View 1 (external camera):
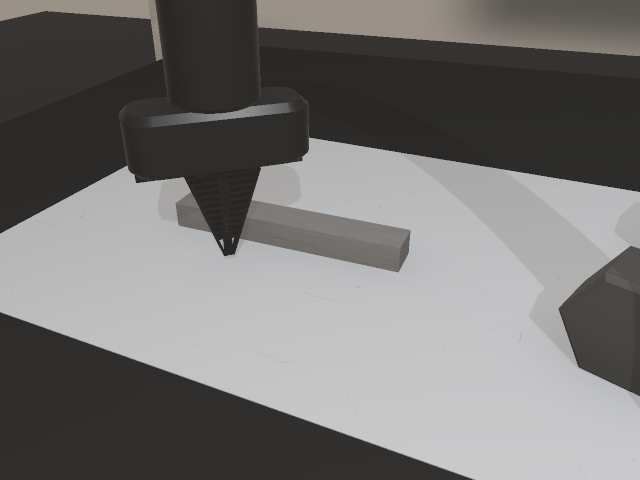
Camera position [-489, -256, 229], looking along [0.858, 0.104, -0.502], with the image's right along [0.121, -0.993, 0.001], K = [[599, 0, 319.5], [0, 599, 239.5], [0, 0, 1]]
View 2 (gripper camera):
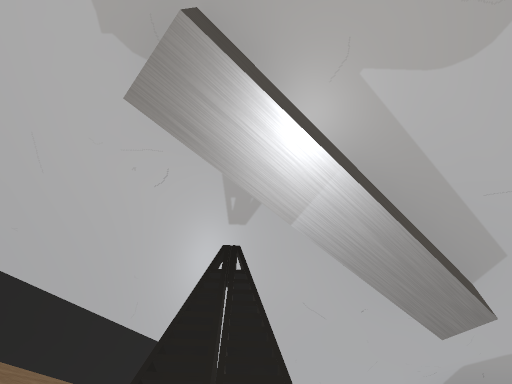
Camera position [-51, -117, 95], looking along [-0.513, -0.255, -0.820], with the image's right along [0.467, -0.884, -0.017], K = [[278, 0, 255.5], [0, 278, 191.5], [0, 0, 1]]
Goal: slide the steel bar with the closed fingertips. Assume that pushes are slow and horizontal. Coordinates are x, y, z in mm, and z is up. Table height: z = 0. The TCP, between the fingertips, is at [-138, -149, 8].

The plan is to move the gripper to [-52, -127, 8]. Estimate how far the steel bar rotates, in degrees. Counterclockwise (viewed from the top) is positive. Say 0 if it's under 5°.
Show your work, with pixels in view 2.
The push goes from [231, 248] to [293, 23].
In view 2, it goes mostly up.
The center of mass is at [354, 221].
The push's line passes left of the center of mass.
Pushing up, left of the center of mass, turns it clockwise.
Answer: -25
